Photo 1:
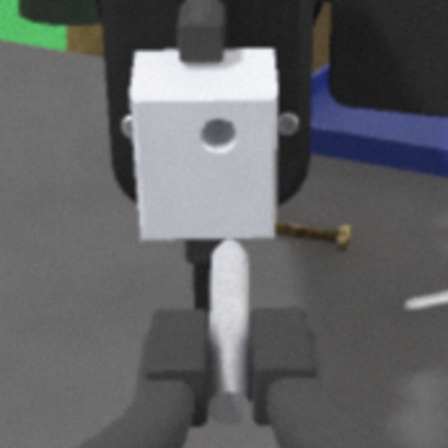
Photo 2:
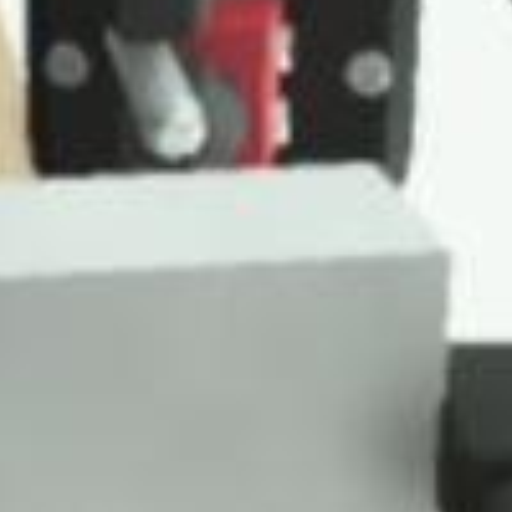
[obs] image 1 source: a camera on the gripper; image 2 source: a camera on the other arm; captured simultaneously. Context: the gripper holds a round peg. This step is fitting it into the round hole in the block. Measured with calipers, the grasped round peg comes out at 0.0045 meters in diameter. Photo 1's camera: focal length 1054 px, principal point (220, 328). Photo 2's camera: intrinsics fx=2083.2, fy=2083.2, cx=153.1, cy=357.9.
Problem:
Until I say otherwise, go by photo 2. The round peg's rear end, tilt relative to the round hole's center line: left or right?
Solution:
Right

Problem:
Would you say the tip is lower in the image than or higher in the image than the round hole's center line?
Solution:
Higher

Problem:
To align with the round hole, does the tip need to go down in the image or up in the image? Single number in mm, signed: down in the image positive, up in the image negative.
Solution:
1.4

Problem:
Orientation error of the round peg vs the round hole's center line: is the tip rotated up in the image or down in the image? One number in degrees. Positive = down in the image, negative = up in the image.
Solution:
-0.7
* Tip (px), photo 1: (229, 248)
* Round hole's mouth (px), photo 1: (218, 135)
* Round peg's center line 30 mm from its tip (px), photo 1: (229, 396)
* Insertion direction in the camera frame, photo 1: [0.00, -0.63, 0.78]
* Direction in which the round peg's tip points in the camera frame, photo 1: [0.01, -0.58, 0.81]
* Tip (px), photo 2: (177, 136)
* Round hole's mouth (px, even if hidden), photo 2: (257, 308)
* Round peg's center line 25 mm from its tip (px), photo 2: (142, 56)
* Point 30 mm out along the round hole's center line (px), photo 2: (167, 162)
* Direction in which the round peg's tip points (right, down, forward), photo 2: [0.11, 0.37, -0.92]
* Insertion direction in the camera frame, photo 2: [0.17, 0.38, -0.91]
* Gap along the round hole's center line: 31.7 mm
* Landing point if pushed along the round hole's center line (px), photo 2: (274, 285)
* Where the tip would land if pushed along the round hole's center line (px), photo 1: (227, 129)
